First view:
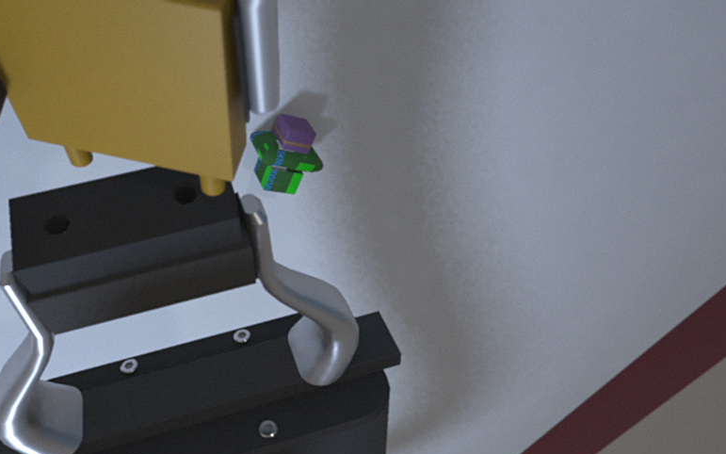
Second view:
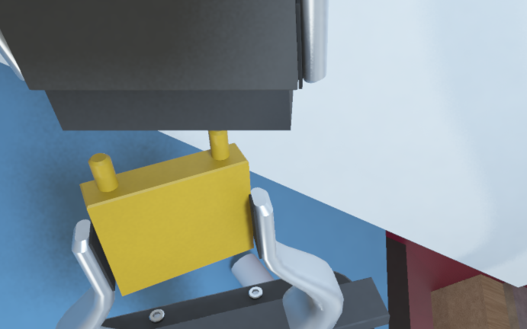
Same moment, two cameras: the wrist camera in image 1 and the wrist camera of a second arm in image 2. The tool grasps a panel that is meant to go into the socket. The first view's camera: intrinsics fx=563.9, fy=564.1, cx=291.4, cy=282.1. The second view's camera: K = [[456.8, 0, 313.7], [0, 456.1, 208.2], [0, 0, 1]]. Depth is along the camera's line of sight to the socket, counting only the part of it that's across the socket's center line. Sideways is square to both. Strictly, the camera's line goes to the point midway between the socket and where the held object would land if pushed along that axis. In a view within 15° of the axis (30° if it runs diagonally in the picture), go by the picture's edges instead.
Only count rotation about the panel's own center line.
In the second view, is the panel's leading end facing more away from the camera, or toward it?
Toward

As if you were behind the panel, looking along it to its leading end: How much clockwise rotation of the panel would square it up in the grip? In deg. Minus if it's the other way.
-13

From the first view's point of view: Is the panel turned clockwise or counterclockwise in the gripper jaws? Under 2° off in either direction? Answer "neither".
Clockwise
